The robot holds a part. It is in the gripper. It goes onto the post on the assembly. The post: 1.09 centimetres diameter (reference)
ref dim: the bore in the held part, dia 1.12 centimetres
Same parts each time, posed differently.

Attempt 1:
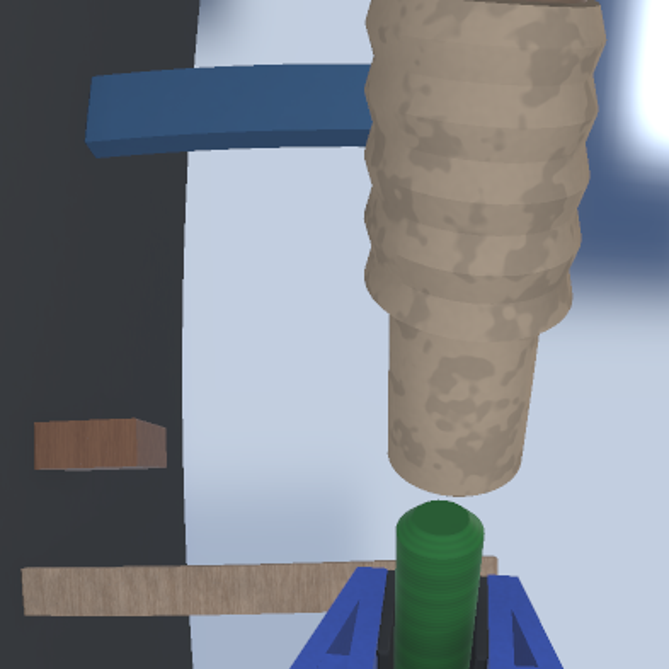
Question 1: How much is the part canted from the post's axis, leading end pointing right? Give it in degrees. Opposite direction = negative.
0

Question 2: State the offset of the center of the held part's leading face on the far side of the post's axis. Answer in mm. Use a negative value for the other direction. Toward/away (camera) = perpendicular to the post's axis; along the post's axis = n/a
-1.1

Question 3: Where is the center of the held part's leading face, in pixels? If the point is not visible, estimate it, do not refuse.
(454, 454)

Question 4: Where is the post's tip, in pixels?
(441, 517)

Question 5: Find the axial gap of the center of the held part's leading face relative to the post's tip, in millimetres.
10.1 mm

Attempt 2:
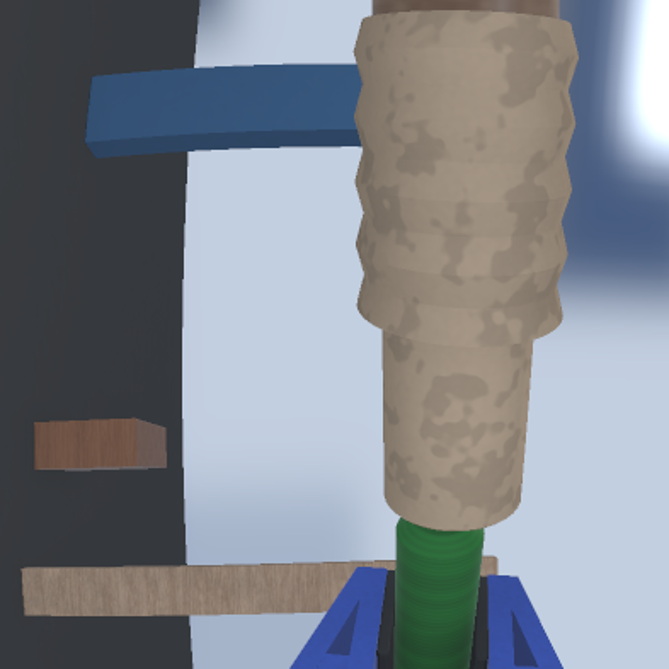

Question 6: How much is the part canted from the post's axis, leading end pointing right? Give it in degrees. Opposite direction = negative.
+2

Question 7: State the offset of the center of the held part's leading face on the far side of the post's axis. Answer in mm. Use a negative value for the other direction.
-5.1

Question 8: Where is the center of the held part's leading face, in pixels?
(452, 495)

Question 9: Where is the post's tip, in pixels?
(441, 517)

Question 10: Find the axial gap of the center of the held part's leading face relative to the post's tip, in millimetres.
7.3 mm

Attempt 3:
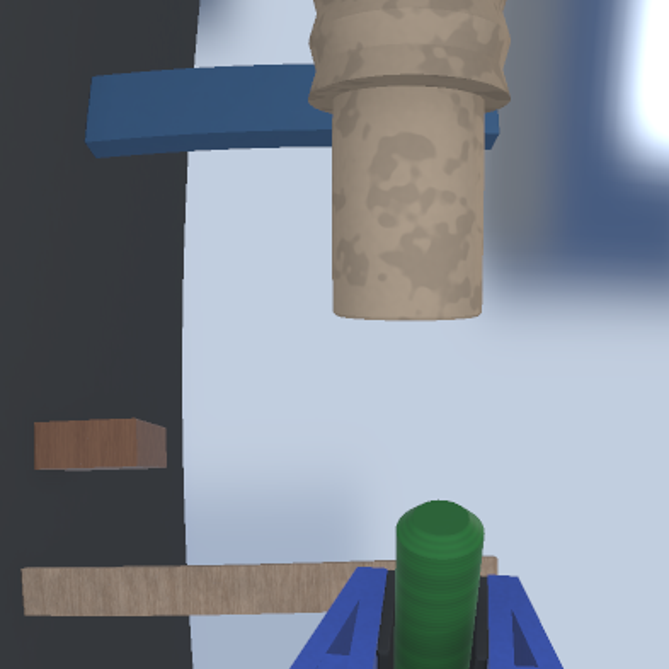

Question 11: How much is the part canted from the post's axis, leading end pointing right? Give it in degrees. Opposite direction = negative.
+2

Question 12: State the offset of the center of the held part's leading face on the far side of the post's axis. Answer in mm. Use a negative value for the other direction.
-1.1

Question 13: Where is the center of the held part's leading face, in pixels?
(407, 314)

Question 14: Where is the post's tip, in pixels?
(441, 517)

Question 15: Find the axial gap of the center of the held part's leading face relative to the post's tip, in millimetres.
26.8 mm

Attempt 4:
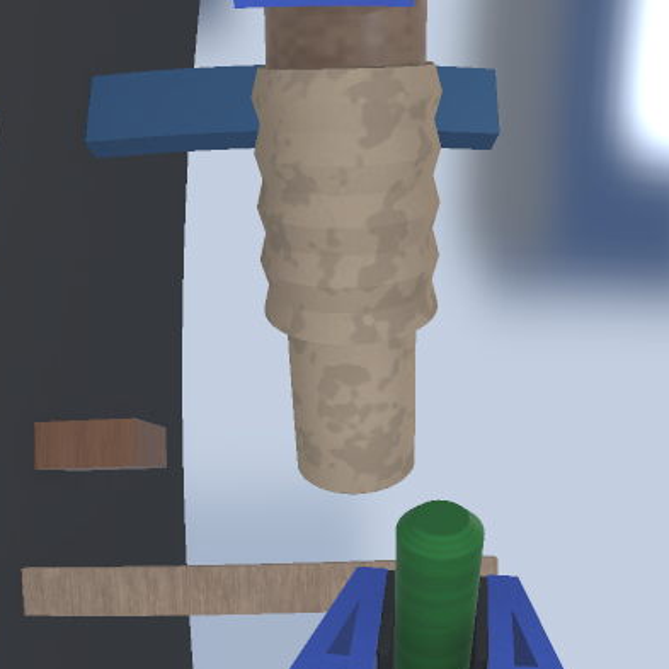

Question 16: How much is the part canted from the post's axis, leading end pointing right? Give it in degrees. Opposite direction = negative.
+1

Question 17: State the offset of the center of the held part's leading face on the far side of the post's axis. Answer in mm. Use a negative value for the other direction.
+8.7

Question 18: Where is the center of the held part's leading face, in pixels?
(356, 462)

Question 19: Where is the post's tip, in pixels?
(441, 517)

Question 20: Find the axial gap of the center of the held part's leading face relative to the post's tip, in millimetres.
1.8 mm

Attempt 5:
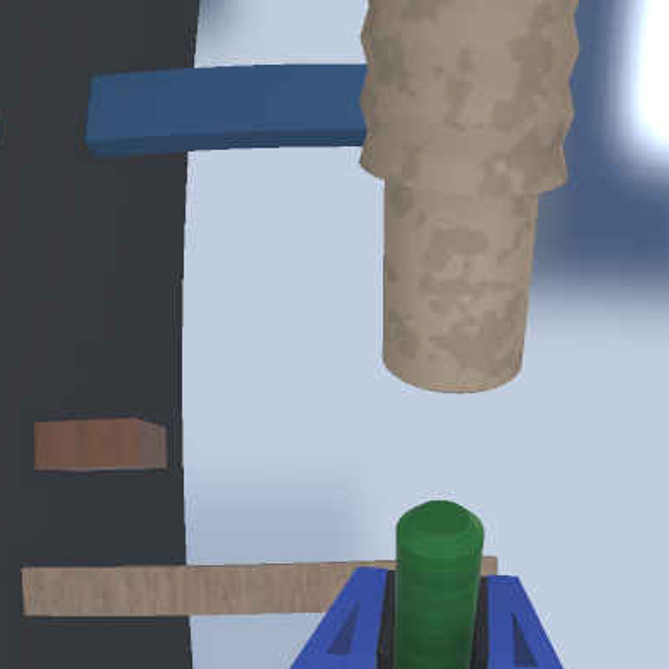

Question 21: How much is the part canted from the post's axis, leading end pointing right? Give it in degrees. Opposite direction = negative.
0

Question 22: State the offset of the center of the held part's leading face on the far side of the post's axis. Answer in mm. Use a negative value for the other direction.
+1.6

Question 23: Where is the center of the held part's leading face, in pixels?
(452, 360)

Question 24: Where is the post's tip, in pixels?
(441, 517)

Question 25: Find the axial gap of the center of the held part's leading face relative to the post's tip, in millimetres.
20.3 mm

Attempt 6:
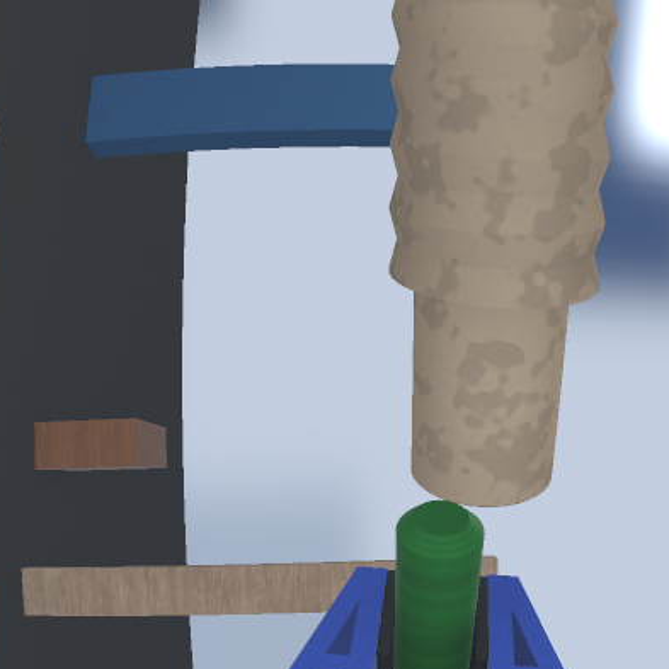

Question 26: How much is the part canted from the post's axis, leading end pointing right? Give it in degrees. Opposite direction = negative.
+1

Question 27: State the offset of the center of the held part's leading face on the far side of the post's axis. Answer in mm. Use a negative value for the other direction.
-5.4

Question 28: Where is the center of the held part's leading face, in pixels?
(481, 472)

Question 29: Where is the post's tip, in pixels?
(441, 517)

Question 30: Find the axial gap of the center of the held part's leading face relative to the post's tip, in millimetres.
10.8 mm

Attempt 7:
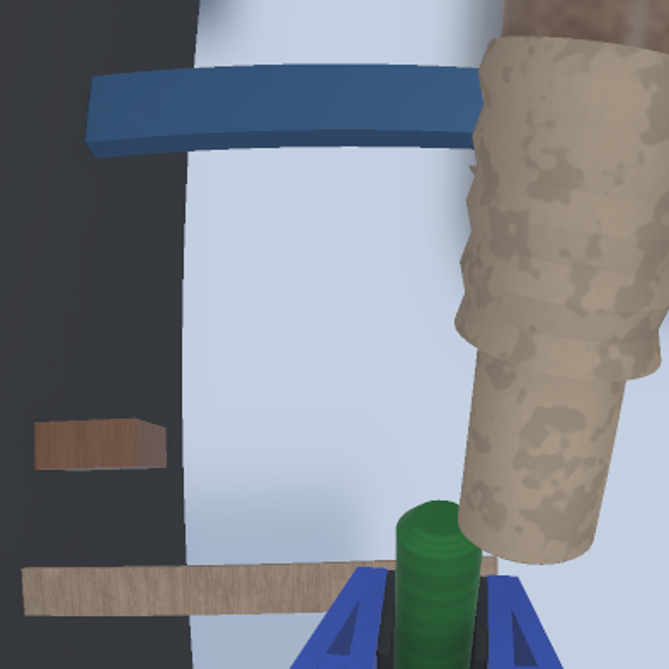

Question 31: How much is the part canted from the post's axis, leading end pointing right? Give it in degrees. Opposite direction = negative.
-2

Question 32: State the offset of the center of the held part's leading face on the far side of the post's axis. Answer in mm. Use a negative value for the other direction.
-7.2

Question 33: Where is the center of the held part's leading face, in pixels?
(526, 527)

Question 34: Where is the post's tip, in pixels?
(441, 517)

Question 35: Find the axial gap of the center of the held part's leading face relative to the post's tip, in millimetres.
5.6 mm

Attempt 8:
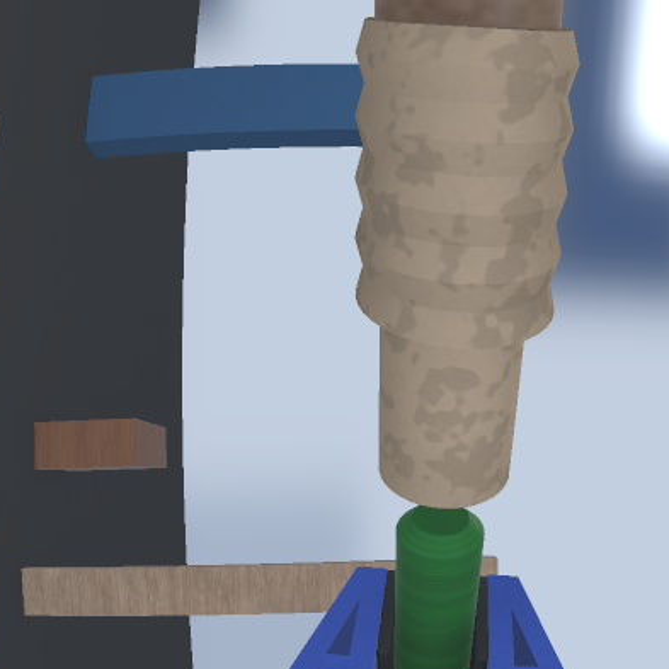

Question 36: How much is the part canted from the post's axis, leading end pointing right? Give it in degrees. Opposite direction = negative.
0

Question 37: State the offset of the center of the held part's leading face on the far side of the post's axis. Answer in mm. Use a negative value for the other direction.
0.0

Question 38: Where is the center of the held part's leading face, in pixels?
(444, 470)

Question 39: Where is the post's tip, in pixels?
(441, 517)

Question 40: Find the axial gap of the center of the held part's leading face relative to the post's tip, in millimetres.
7.0 mm
